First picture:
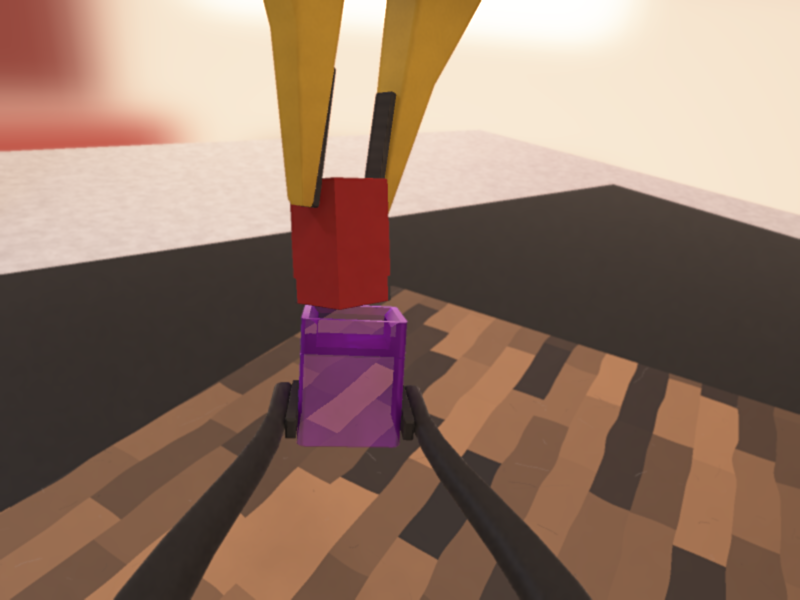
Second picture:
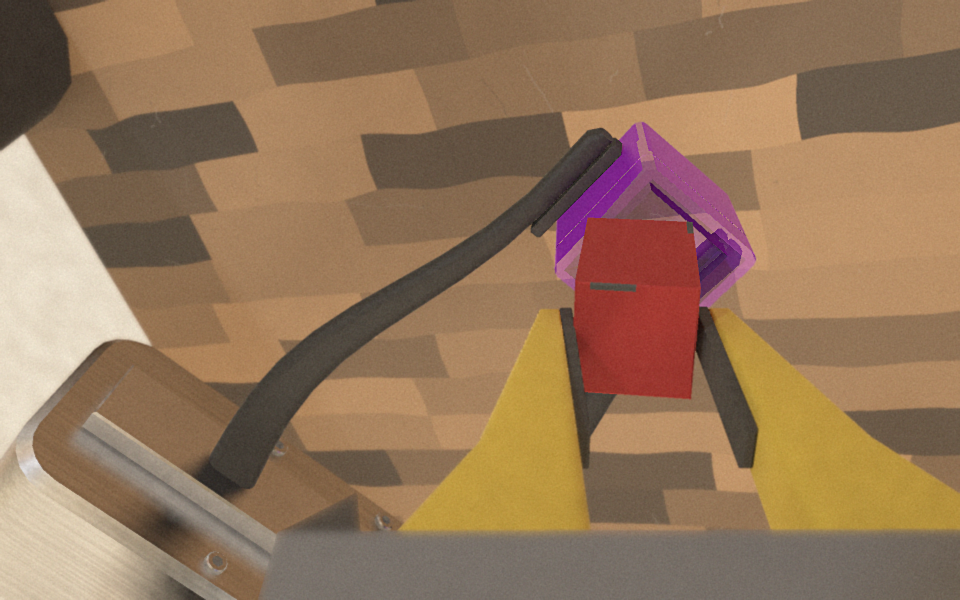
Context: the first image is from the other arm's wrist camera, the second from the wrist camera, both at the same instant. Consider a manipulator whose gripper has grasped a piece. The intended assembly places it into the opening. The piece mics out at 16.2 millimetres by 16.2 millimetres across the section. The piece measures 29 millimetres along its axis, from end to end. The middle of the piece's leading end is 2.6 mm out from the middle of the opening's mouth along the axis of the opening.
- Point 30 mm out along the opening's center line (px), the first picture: (359, 187)
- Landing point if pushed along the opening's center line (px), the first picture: (342, 312)
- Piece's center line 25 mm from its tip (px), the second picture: (634, 330)
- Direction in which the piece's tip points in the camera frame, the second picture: [0.16, -0.37, 0.91]
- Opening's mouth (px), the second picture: (654, 265)
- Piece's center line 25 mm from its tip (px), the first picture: (338, 196)
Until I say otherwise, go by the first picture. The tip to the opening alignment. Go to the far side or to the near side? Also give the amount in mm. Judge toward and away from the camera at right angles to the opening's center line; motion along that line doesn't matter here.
Far side, 2 mm
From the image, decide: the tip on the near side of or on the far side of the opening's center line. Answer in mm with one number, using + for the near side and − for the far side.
+2
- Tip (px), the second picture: (636, 267)
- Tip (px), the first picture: (343, 302)
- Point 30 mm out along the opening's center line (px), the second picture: (671, 351)
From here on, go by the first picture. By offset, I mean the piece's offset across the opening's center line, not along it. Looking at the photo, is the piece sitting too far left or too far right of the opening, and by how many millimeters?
Too far left, 3 mm
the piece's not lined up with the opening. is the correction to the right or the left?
to the right
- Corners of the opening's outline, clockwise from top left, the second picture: (652, 194), (729, 260), (655, 331), (579, 269)
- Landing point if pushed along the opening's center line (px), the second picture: (635, 261)
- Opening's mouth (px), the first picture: (353, 312)
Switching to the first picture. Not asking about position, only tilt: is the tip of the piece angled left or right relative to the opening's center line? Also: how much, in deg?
Right, 5.0°
